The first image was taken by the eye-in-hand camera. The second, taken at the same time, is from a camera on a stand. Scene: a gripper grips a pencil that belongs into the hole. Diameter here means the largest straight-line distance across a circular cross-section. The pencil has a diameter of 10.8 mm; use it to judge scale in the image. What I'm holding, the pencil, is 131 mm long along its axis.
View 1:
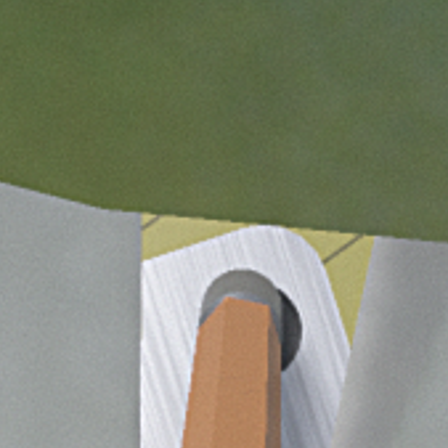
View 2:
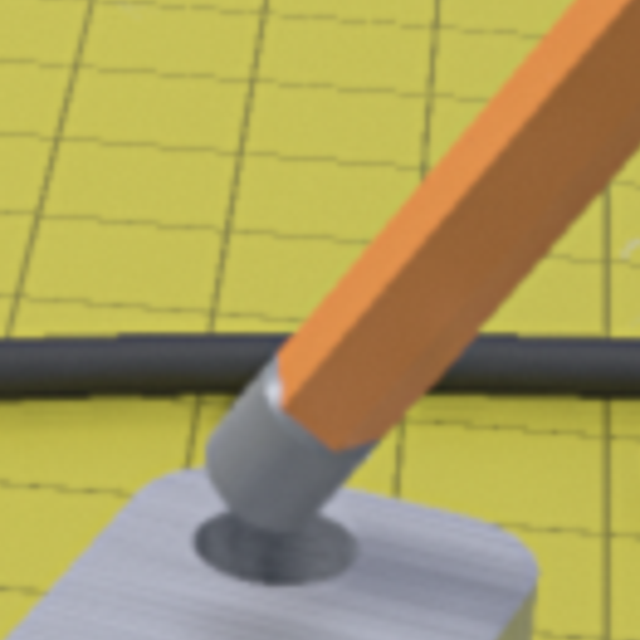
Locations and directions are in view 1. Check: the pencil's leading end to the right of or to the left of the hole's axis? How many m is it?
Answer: 0.002 m left
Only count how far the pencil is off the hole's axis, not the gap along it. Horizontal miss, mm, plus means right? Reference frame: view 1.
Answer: -2 mm
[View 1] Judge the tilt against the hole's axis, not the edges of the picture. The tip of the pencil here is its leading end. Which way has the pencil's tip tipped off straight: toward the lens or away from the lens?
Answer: Away from the lens, by 35°.
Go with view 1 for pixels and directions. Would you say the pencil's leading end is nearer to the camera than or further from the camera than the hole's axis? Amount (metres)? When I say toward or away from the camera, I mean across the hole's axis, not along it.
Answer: 0.000 m
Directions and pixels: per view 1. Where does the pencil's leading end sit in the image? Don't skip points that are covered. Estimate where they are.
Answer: (241, 309)
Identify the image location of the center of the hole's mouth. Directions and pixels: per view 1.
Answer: (252, 331)
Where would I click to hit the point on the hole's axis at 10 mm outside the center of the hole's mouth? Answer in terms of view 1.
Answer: (257, 305)
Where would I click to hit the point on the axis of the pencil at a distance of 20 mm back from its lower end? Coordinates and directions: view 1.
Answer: (238, 355)
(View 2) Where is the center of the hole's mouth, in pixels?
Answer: (276, 545)
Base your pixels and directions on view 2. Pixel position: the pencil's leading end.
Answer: (259, 479)
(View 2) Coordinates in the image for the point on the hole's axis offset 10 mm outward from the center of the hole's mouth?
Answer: (283, 435)
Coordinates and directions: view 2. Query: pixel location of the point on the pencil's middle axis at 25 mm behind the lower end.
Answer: (402, 313)
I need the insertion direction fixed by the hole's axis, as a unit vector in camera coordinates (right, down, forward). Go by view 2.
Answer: [-0.06, 0.94, 0.33]
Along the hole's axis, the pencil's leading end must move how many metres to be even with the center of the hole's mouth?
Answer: 0.006 m
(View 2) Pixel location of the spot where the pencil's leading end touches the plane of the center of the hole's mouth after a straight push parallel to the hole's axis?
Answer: (254, 550)
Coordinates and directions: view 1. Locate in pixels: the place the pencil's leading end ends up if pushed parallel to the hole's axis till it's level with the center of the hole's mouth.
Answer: (238, 326)
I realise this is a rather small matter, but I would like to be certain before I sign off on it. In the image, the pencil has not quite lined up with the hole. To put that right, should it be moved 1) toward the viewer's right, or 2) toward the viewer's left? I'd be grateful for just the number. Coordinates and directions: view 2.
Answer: 1
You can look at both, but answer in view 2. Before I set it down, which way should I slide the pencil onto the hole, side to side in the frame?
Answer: Right
